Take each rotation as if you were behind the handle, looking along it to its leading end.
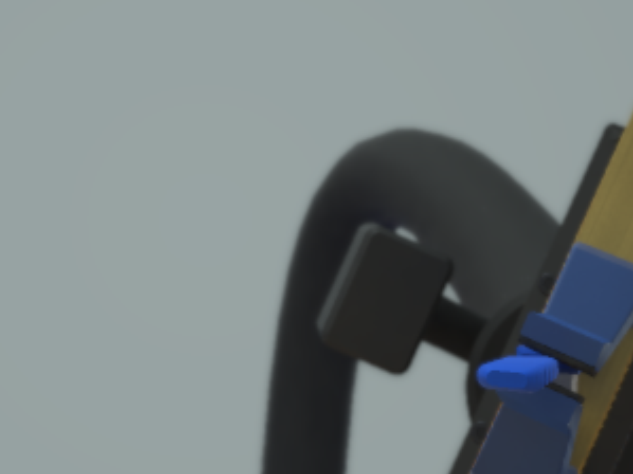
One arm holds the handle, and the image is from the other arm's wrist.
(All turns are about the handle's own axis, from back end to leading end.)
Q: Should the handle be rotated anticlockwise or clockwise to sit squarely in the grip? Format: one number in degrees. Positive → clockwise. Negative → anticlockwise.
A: -19.3
